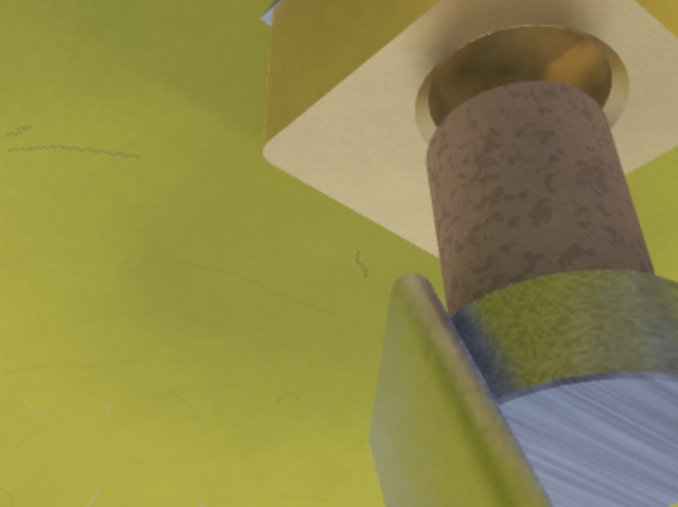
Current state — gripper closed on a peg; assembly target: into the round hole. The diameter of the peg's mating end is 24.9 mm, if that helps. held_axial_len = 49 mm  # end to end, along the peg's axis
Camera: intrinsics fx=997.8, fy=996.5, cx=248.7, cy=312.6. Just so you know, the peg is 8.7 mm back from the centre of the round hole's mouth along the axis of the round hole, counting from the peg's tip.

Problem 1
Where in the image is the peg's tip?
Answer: [516, 151]
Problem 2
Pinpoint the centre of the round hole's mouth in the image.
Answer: [519, 105]
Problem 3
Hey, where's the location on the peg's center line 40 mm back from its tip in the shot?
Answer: [570, 395]
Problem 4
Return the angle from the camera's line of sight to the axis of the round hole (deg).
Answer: 47°
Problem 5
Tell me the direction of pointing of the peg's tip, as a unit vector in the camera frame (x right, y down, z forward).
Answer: [0.00, -0.80, 0.60]
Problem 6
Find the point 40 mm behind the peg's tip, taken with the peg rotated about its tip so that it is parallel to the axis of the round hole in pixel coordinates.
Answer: [546, 408]
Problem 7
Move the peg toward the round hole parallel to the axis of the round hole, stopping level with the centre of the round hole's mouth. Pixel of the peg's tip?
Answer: [511, 105]
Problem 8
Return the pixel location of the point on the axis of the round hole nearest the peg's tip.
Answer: [525, 150]
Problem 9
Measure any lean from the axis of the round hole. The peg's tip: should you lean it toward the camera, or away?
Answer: toward
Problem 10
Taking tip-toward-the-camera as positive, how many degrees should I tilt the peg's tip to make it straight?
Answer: 4 degrees
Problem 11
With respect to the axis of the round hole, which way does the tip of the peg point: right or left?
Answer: left
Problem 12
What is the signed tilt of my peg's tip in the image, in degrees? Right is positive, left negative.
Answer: -4°
